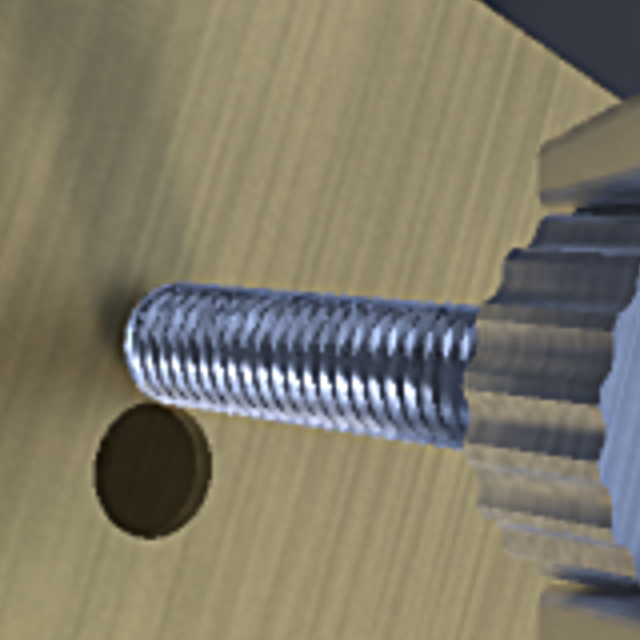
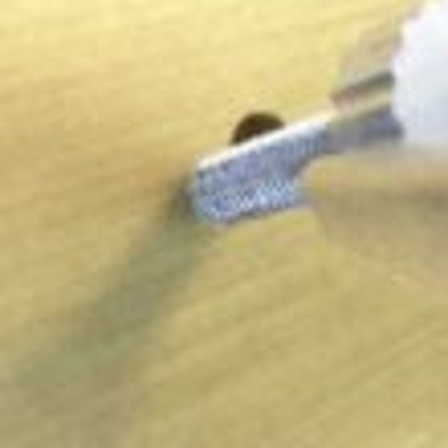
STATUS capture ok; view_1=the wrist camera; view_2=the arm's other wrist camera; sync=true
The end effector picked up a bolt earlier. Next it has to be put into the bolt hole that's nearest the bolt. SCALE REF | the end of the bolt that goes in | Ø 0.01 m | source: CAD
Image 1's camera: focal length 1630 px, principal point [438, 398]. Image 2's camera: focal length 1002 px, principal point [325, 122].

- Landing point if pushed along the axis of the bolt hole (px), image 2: [212, 192]
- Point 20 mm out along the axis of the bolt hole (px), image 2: [351, 139]
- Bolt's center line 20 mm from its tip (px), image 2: [304, 165]
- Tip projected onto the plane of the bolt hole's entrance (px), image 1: [157, 342]
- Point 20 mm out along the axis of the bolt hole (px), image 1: [306, 490]
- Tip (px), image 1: [170, 342]
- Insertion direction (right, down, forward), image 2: [-0.61, 0.09, 0.79]
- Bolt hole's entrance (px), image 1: [154, 470]
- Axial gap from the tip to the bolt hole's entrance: 2 mm

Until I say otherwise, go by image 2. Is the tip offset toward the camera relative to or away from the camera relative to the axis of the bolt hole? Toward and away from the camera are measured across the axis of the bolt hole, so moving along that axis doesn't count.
Toward

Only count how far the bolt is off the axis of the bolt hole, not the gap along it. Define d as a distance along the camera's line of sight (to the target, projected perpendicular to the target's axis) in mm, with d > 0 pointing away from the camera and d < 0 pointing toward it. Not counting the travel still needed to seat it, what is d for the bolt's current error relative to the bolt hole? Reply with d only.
-9

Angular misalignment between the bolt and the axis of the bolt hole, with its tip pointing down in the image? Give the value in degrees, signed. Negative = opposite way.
7.1

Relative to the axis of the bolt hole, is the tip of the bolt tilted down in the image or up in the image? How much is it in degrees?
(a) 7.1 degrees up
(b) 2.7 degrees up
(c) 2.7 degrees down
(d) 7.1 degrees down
d
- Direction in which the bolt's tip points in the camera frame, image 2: [-0.59, 0.21, 0.78]
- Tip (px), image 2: [220, 191]
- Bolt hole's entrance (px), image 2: [263, 150]
